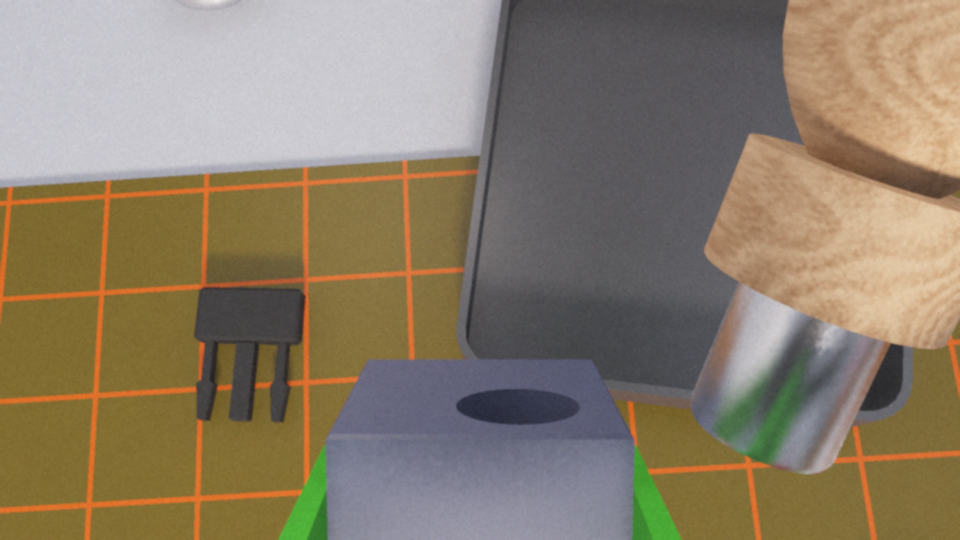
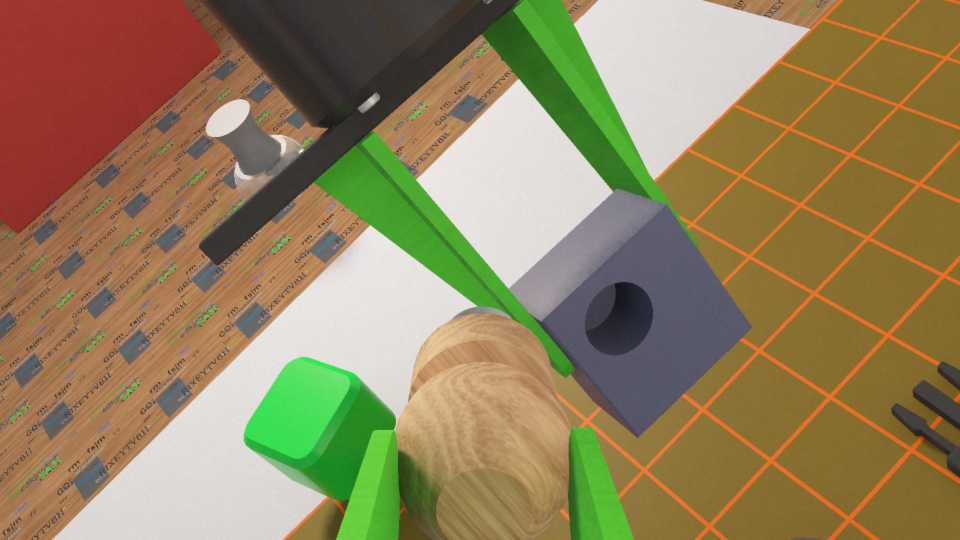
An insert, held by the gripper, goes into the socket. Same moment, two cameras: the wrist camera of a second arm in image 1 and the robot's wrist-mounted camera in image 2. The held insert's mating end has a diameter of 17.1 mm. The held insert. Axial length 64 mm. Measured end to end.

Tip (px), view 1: [758, 433]
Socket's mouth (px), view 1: [517, 405]
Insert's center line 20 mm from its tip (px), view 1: [827, 276]
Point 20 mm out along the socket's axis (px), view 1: [518, 263]
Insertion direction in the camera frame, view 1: [0.00, 0.99, 0.14]
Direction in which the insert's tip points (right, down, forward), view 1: [-0.29, 0.91, 0.29]
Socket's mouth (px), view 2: [619, 319]
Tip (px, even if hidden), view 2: [481, 343]
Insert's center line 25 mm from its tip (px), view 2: [482, 393]
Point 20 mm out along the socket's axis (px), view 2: [665, 346]
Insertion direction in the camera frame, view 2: [-0.33, -0.23, 0.91]
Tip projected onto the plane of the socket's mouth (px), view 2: [477, 338]
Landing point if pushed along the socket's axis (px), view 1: [757, 456]

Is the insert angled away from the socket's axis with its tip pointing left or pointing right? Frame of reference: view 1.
Left

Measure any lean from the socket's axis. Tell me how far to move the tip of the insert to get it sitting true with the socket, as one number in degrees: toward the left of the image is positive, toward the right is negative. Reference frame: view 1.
-18°

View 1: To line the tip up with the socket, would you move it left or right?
Left

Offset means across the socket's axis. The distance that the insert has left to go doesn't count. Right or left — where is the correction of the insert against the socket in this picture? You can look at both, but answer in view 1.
Left

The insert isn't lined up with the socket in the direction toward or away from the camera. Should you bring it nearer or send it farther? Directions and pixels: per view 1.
Farther

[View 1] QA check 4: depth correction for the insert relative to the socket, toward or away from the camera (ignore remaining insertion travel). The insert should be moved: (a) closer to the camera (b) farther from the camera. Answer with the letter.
b

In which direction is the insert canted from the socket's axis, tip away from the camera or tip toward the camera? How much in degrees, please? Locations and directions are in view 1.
7° away
